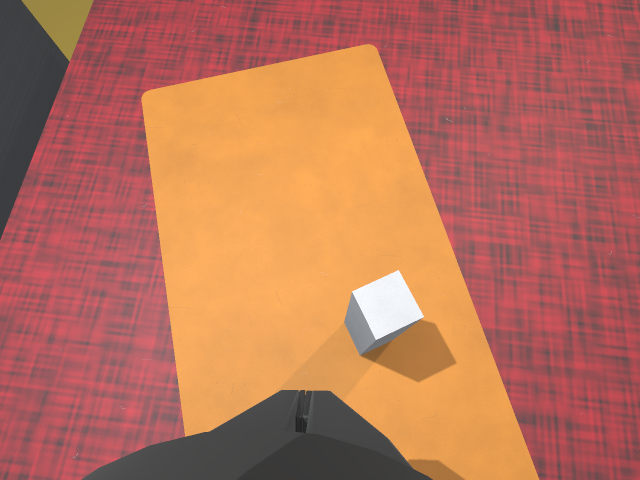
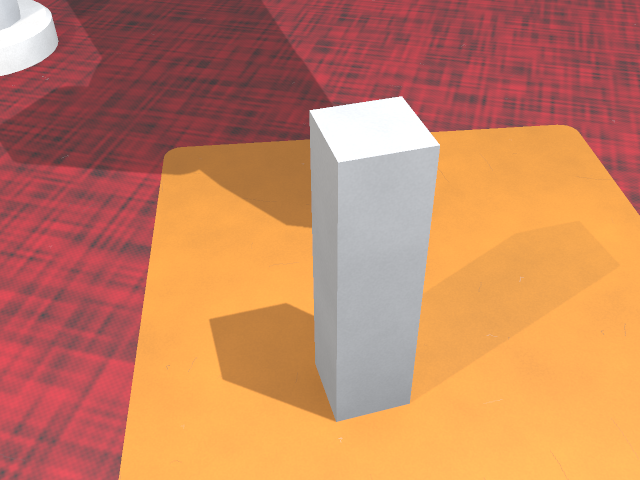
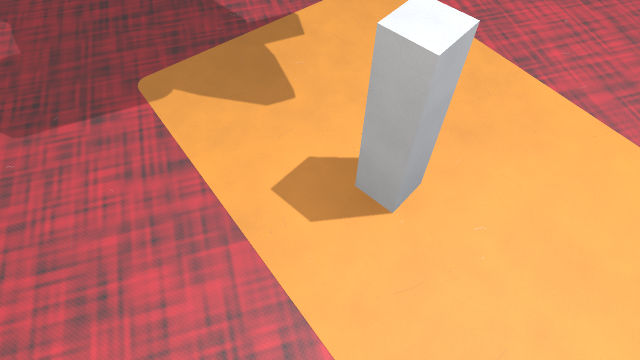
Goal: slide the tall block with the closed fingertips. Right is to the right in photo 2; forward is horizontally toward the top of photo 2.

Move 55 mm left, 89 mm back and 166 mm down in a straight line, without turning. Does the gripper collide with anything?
Yes
